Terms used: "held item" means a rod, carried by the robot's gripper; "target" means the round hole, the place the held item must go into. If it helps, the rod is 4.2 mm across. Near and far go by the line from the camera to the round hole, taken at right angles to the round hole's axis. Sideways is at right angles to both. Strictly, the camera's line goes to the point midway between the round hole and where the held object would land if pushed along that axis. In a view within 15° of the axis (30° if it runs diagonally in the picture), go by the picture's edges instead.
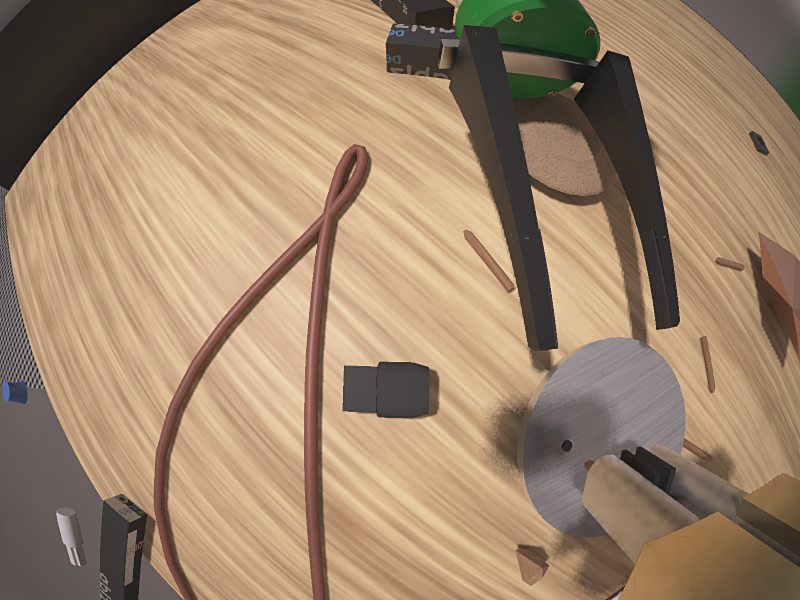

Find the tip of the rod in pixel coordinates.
(586, 463)
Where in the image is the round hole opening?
(567, 446)
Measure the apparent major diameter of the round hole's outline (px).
13 px
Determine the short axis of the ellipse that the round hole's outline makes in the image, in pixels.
10 px
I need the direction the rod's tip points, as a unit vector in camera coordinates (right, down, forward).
[0.01, 0.22, 0.98]
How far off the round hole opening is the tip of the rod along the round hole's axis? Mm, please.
10 mm
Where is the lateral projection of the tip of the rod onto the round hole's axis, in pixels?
(578, 450)
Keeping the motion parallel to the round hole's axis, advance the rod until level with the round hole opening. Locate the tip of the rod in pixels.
(574, 458)
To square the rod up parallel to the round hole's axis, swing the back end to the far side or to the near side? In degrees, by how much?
Unclear from this view: somewhere between 15.0° to the near side and 14.0° to the far side. A closer look or another angle would help.
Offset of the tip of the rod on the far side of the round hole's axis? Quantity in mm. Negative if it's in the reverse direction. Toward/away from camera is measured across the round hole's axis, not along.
6
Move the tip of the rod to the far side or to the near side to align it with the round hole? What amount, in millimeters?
Near side, 6 mm
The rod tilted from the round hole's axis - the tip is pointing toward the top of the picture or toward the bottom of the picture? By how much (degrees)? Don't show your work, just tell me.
Up, 0.3°
